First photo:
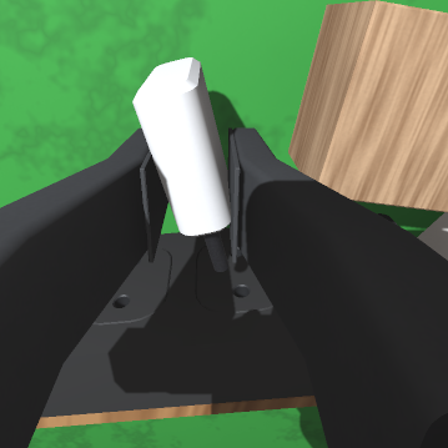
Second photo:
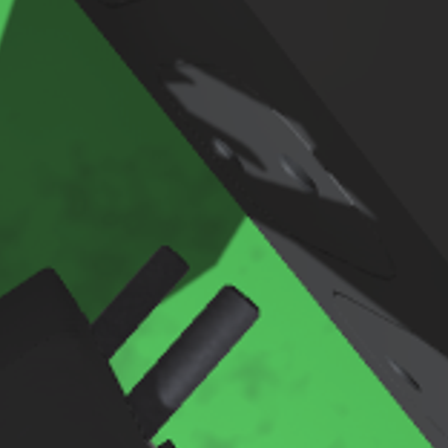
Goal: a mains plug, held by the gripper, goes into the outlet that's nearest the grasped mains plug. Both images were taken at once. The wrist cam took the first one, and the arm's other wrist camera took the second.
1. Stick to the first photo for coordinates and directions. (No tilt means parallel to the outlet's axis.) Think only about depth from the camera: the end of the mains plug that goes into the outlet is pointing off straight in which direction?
Away from the camera
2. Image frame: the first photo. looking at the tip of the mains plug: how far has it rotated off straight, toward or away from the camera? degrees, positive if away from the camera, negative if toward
+3°
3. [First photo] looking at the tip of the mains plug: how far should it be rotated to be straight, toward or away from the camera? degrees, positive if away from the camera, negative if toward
-3°
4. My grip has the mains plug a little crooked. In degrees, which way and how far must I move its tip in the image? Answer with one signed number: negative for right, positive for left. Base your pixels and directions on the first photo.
8°
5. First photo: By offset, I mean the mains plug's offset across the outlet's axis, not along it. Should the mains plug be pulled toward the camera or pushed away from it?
pushed
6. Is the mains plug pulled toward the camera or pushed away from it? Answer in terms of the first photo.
pulled
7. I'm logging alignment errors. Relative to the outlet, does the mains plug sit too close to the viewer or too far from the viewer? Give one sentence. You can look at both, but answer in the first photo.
It sits too close to the viewer.
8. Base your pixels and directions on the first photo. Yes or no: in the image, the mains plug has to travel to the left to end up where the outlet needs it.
No
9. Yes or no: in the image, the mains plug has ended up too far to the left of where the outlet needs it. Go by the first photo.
Yes
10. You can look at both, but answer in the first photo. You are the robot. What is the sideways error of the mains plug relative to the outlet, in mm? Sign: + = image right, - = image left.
-4.9 mm
